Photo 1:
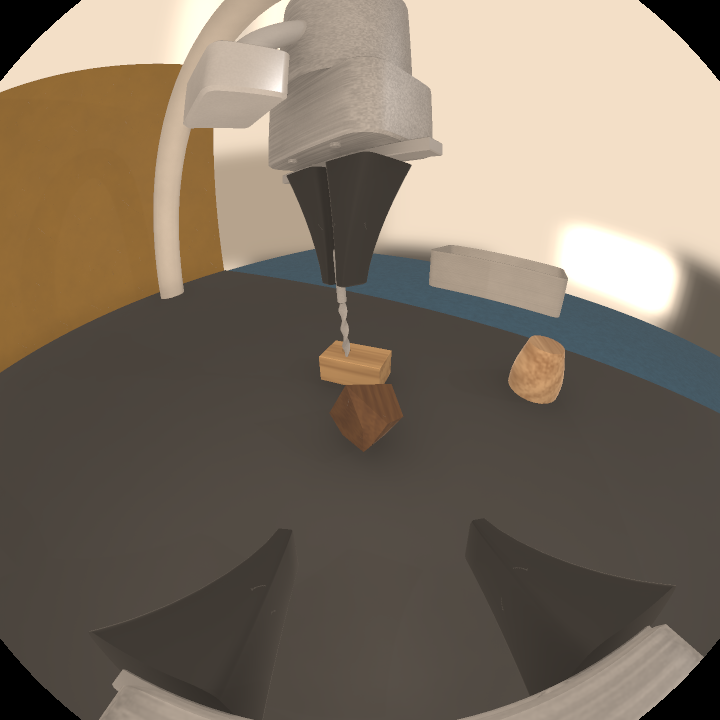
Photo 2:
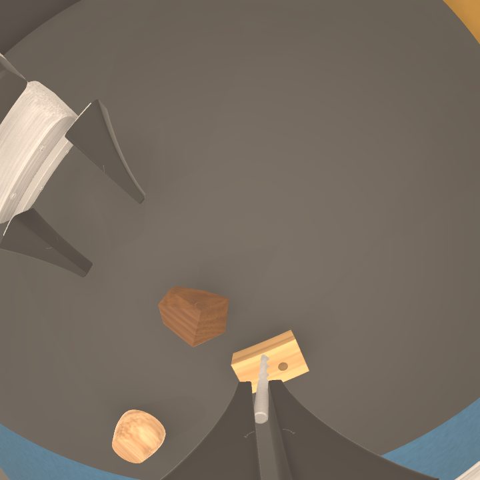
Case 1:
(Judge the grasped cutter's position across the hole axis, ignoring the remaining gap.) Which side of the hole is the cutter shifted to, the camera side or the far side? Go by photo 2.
The camera side, 11.8 mm.
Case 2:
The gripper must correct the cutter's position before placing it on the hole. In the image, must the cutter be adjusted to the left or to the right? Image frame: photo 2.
To the right
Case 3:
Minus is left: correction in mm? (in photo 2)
9.4 mm
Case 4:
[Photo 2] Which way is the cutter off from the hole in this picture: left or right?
left
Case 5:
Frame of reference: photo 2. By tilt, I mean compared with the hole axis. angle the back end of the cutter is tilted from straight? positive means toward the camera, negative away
+8°
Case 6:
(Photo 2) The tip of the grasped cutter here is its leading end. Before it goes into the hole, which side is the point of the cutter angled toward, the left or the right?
It's angled toward the right.
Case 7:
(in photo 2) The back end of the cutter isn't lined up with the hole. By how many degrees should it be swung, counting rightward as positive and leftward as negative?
+3°
